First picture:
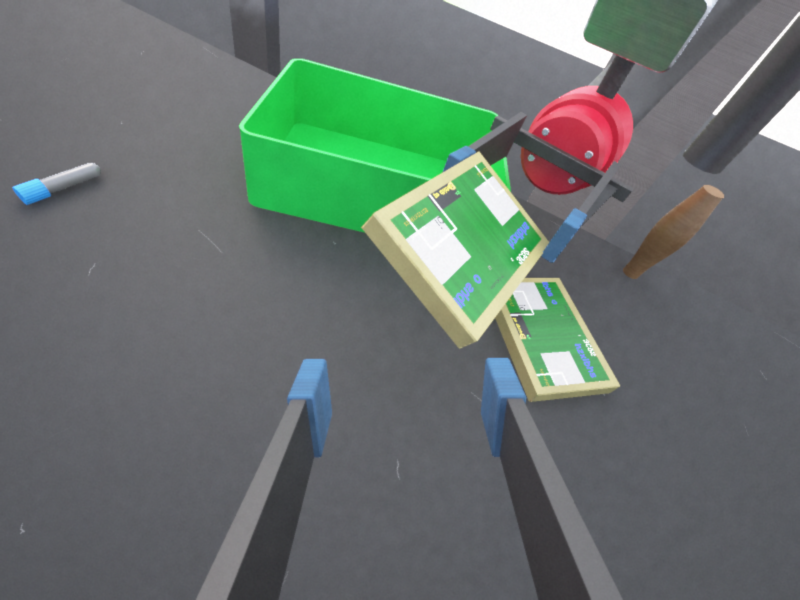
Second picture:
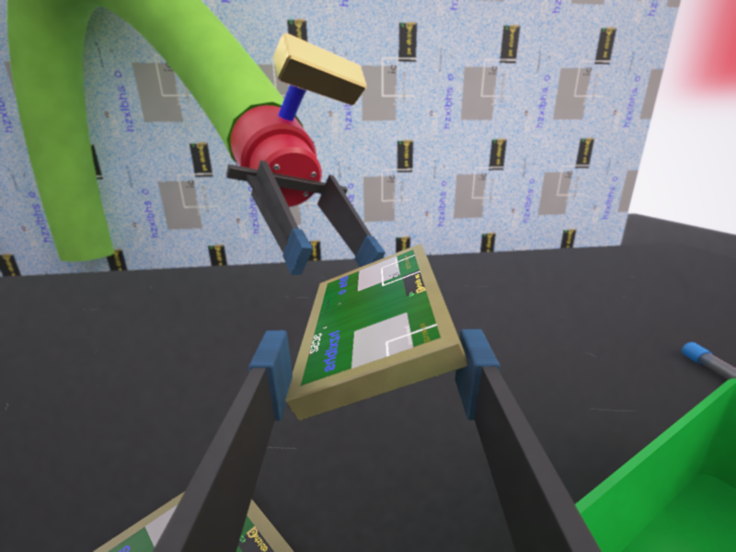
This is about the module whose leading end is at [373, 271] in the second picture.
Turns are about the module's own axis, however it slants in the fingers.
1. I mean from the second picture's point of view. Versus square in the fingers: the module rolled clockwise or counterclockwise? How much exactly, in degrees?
23° counterclockwise
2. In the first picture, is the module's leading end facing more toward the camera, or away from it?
toward
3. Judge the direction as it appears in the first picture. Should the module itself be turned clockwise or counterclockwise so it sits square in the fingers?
counterclockwise
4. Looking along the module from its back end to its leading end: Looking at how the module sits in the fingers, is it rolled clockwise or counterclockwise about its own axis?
counterclockwise
